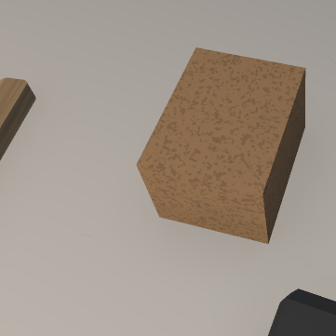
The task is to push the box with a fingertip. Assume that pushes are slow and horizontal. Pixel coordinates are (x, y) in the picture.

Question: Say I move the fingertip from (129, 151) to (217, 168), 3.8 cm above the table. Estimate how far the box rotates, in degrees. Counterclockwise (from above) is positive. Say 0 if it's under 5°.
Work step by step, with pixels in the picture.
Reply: In the picture, it goes mostly right.
The center of mass is at (231, 143). Projected to the push's height, it's at (229, 134).
The push's line passes below the center of mass.
Pushing right, below the center of mass, turns it counterclockwise.
Answer: 34
